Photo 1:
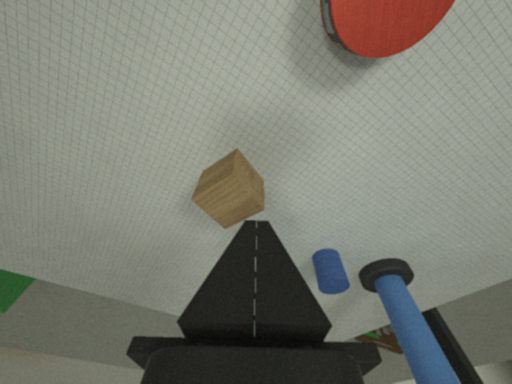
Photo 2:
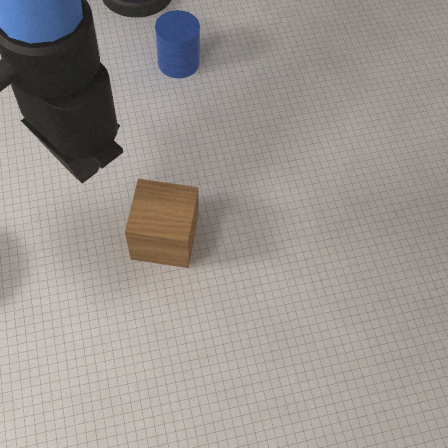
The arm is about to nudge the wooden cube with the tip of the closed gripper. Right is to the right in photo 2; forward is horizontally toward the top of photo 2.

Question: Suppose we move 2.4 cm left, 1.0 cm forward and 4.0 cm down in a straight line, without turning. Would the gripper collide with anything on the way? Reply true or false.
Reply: false
